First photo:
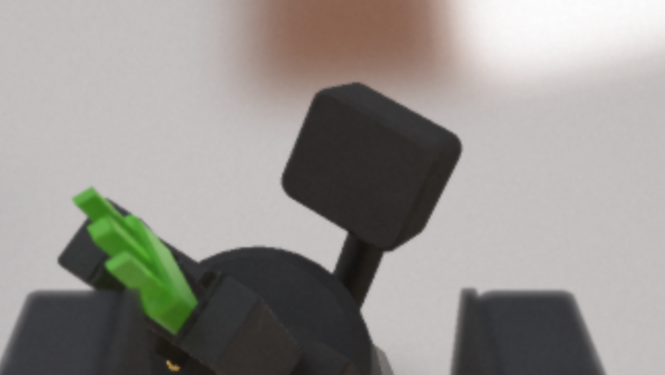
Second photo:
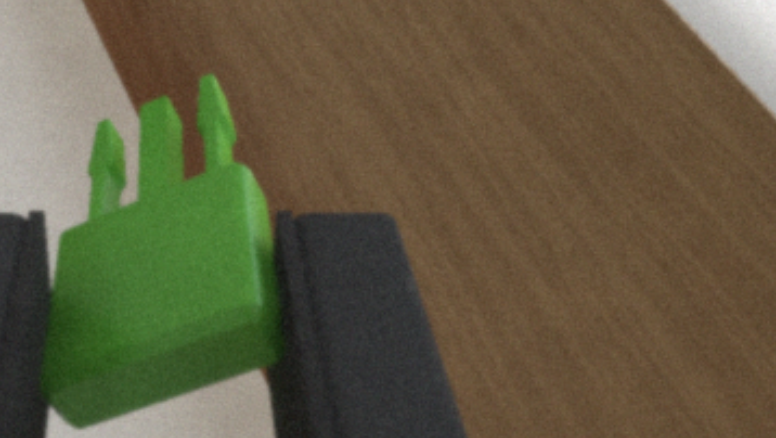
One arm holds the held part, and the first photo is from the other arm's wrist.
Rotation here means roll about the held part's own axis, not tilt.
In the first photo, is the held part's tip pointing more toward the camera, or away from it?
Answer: toward
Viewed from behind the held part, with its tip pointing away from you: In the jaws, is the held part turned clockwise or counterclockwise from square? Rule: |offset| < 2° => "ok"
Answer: counterclockwise
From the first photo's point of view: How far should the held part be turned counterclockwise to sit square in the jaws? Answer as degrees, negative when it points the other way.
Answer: +26.4
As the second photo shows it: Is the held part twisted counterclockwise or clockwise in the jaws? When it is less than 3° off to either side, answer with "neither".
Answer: counterclockwise
